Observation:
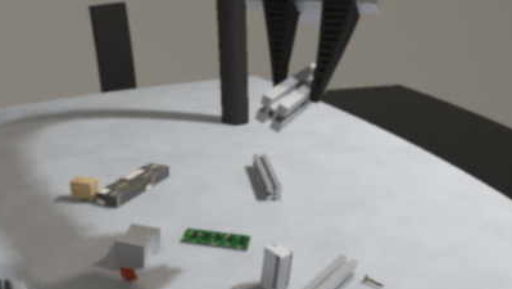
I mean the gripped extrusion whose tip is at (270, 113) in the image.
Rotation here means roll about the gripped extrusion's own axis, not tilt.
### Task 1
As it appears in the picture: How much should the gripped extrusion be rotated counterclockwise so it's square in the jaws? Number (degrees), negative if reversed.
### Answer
+23
